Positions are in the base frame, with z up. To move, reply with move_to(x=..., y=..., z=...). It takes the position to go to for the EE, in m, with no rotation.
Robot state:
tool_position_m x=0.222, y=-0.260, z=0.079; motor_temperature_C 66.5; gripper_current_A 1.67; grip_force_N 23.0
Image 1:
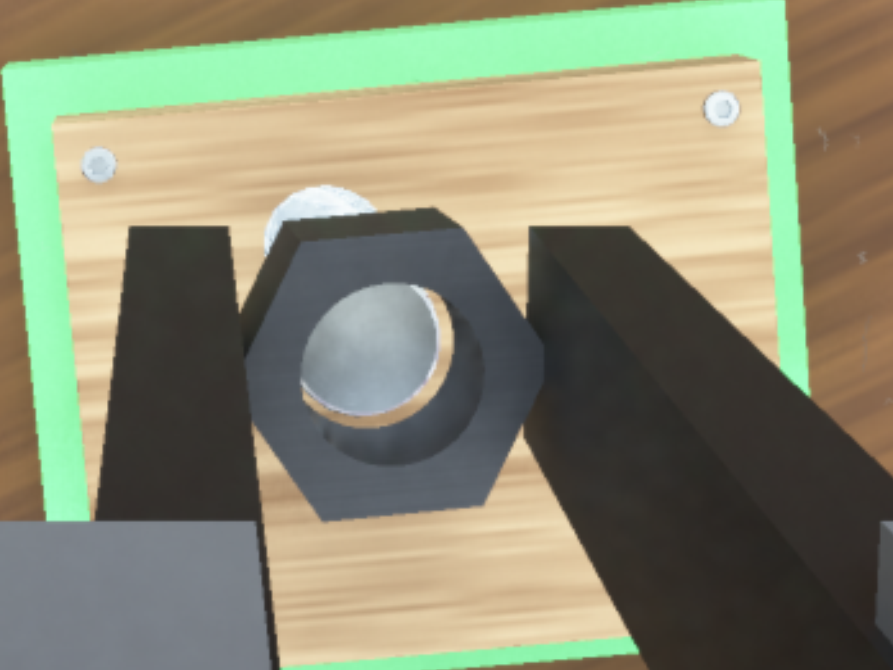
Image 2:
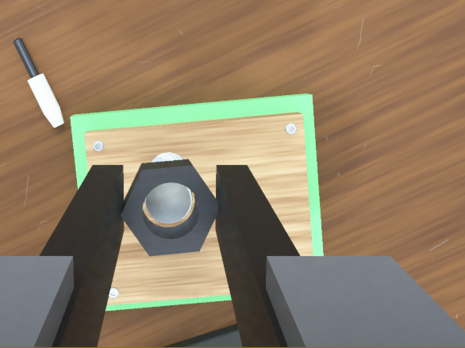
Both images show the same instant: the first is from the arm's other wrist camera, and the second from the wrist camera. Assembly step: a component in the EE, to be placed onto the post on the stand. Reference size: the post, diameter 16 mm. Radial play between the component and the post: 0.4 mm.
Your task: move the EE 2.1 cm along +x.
move_to(x=0.243, y=-0.260, z=0.079)
